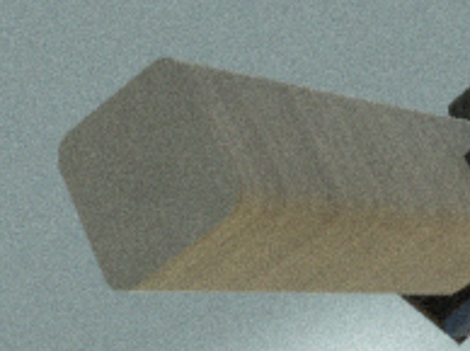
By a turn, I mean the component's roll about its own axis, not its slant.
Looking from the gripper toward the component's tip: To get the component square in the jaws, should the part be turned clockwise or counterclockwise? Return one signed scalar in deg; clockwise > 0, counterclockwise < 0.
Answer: +4.4
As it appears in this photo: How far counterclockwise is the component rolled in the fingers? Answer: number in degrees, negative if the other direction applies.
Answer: -4.4
